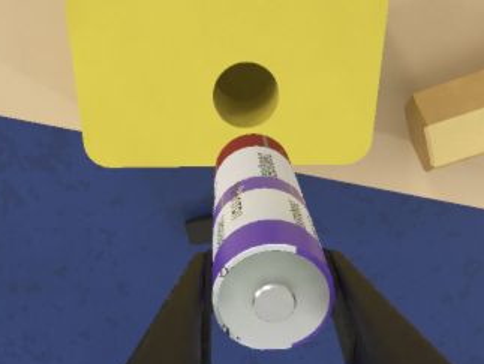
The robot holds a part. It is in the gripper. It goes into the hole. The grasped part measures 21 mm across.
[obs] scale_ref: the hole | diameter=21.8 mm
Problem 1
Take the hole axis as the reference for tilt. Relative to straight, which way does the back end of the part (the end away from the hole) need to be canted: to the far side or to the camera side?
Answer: Far side
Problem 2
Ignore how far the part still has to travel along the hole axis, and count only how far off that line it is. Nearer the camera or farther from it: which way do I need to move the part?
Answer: Nearer the camera.
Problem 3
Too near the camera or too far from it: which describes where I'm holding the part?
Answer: Too far from it.
